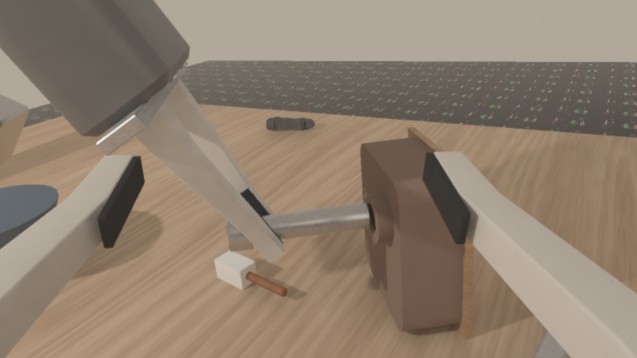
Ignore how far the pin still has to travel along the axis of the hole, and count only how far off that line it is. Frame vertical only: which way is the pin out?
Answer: Toward the top
